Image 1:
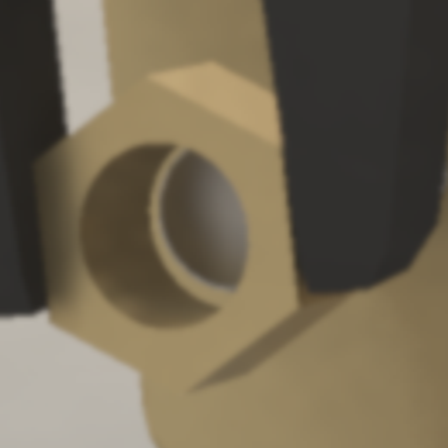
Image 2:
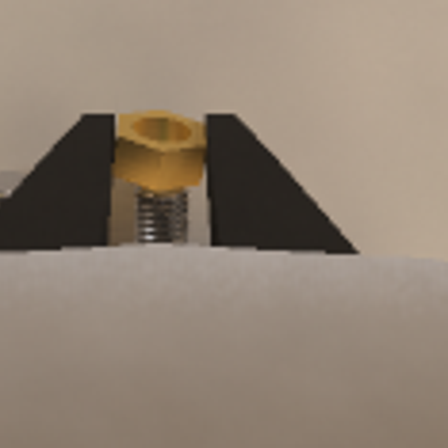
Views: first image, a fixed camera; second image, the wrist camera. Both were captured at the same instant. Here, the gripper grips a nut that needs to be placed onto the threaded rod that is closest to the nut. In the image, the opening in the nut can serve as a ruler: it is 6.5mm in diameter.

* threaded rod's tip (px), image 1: [232, 212]
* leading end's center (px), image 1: [233, 217]
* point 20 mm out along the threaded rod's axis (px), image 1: [11, 284]
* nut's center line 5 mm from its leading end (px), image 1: [165, 235]
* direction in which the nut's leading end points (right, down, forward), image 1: [0.30, -0.10, 0.95]
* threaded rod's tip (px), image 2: [162, 184]
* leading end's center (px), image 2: [156, 170]
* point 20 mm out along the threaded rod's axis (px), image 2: [162, 15]
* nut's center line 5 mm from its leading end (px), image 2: [162, 130]
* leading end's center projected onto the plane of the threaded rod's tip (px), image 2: [156, 183]
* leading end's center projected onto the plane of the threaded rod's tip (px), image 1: [249, 212]
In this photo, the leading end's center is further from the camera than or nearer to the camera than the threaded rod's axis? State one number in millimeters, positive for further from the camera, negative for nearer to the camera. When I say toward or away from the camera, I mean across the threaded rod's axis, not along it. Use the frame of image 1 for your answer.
-0.6
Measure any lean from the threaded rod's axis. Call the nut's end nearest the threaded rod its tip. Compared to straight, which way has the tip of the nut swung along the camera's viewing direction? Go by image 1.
Toward the camera
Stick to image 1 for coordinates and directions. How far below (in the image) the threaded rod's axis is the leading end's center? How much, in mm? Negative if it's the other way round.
0.2
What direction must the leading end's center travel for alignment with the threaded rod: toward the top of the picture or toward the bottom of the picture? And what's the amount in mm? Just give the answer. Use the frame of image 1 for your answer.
up, 0.2 mm
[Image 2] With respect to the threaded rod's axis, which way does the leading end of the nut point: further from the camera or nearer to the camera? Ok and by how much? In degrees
further, 0.2 degrees
